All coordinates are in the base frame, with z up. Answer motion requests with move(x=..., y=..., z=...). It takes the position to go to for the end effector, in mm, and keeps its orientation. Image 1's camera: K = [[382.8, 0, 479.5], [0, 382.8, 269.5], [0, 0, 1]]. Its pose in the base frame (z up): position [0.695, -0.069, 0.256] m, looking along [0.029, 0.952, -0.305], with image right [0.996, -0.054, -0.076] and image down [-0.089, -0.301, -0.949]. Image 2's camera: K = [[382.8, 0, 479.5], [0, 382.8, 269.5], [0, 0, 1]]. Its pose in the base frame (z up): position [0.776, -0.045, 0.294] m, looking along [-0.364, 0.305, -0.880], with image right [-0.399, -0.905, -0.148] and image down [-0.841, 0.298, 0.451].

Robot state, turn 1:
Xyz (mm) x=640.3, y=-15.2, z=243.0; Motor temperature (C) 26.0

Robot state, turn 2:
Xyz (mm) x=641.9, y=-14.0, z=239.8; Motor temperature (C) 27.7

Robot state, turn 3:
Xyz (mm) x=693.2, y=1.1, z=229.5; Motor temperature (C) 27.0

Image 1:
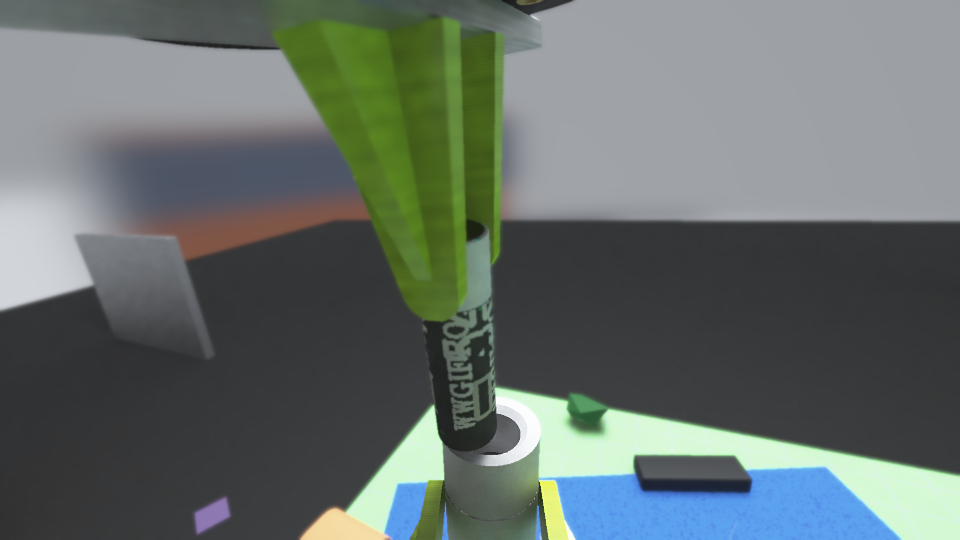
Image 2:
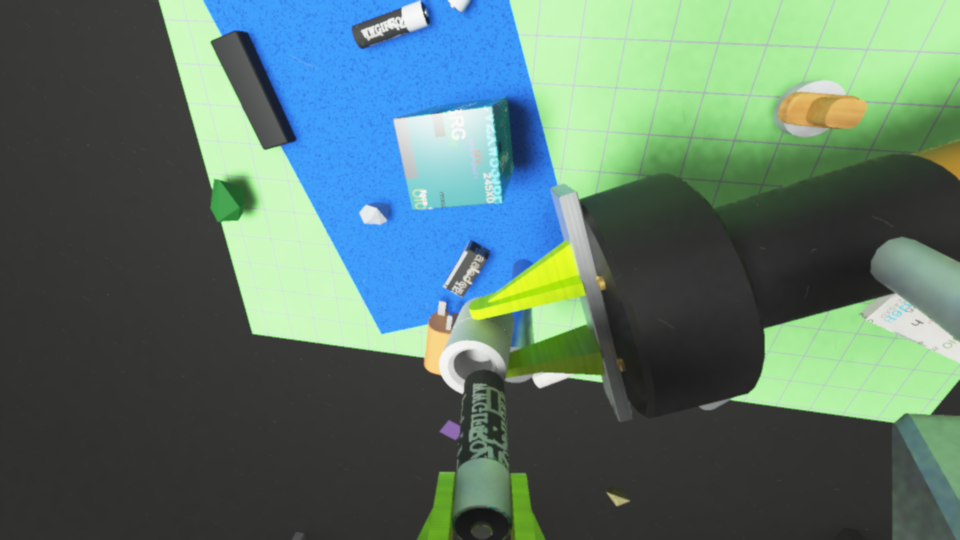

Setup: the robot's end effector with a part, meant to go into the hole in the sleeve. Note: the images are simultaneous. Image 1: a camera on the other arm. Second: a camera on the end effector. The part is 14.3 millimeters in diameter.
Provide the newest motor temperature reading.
27.0 C
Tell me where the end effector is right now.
x=693.2, y=1.1, z=229.5
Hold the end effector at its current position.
move(x=693.2, y=1.1, z=229.5)
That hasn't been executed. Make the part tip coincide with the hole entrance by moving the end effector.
move(x=698.9, y=3.7, z=226.6)
